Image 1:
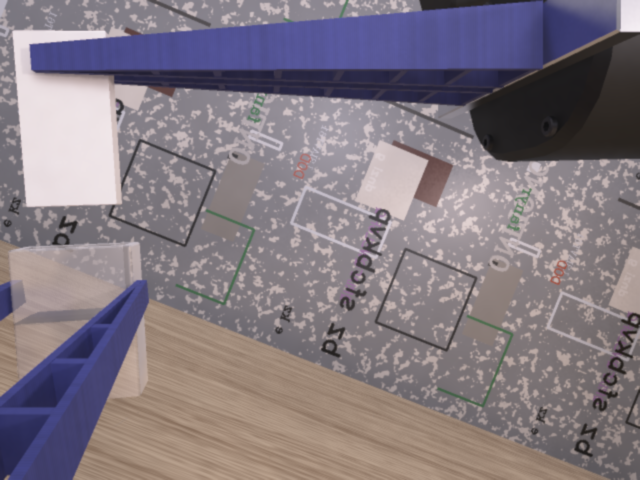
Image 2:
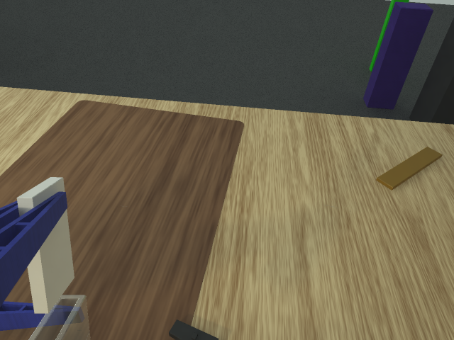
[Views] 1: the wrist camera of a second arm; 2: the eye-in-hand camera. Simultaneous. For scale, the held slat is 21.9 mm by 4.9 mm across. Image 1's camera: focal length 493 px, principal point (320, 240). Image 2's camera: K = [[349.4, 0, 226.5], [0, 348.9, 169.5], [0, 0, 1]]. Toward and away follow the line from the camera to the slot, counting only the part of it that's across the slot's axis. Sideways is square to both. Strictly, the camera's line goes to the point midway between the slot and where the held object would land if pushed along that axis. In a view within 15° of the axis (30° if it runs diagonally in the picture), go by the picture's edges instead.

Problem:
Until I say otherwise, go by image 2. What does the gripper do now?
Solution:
Twist the held slat 2.9 degrees counterclockwise, as seen from its back end. Then push it straight in.
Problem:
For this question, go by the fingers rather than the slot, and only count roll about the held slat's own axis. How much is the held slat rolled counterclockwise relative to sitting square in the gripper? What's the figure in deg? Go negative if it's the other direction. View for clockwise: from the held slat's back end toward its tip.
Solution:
0.0
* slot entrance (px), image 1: (77, 246)
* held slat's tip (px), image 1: (75, 205)
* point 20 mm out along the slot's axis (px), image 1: (71, 168)
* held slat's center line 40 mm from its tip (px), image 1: (64, 47)
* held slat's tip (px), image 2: (56, 294)
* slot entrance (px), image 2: (58, 317)
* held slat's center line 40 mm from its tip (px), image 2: (43, 195)
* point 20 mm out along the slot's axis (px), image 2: (52, 272)
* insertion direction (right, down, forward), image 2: [-0.02, 0.96, 0.28]
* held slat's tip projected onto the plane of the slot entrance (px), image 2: (59, 317)
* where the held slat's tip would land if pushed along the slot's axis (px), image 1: (78, 245)
